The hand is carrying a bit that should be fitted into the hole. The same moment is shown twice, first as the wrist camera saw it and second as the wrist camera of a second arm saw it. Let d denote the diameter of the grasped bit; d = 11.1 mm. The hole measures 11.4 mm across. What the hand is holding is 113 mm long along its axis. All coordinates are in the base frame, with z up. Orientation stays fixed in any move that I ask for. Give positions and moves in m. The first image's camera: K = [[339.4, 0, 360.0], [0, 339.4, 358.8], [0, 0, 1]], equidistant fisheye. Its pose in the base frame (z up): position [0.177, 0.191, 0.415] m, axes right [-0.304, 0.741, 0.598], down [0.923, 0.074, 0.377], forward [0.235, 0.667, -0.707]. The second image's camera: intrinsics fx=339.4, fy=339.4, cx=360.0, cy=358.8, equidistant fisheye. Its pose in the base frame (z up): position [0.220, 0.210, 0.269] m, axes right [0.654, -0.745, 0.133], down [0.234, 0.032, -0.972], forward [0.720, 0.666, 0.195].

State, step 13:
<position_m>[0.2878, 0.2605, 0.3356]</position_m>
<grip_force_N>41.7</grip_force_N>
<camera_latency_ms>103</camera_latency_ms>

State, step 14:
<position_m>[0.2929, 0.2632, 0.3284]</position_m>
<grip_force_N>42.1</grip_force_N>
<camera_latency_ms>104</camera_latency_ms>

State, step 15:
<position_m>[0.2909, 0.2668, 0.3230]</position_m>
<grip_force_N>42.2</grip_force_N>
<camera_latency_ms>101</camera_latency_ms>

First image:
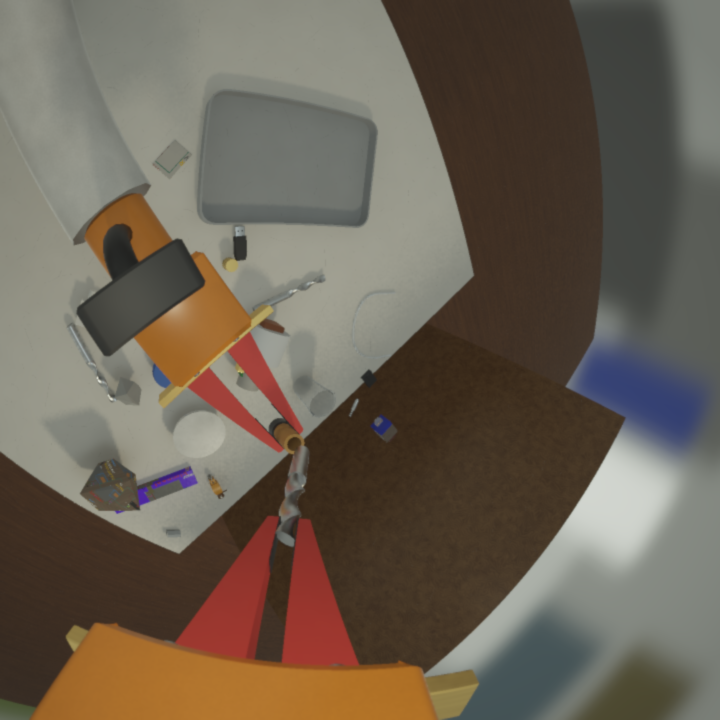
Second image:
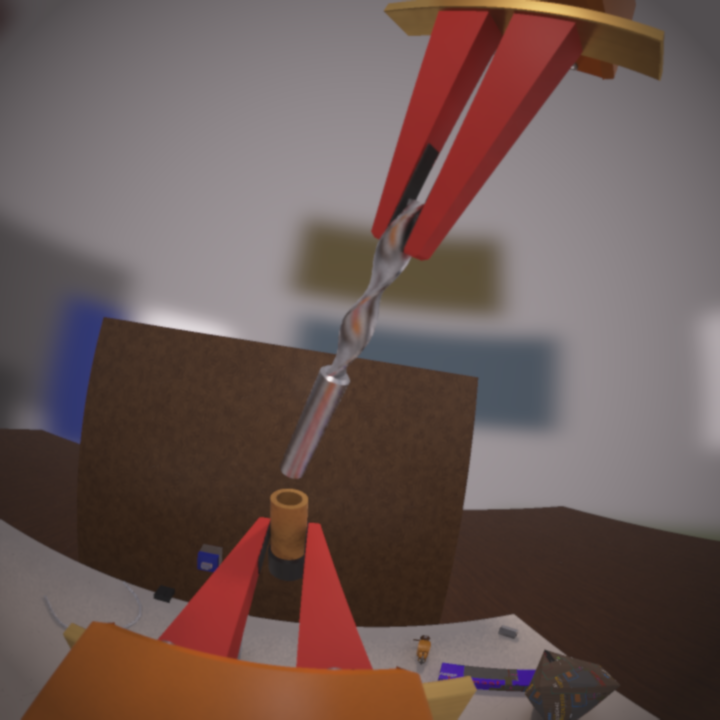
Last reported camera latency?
101 ms
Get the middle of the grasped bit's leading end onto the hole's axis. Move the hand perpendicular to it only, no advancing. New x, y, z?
[0.2889, 0.2649, 0.3220]
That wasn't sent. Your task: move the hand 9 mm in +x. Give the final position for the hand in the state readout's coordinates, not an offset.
[0.2999, 0.2668, 0.3230]
